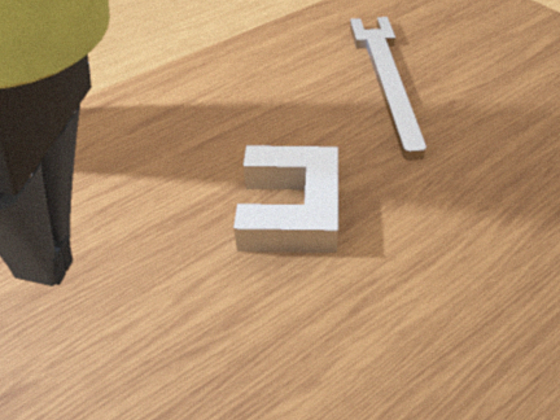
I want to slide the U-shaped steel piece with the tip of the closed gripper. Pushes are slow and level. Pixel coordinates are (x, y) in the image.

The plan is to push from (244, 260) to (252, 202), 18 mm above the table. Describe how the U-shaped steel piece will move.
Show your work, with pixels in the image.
In the image, it goes mostly up.
The center of mass is at (296, 196). Projected to the push's height, it's at (296, 190).
The push's line passes left of the center of mass.
Pushing up, left of the center of mass, turns it clockwise.
Answer: It slides, and turns clockwise by about 25° (seen from above).
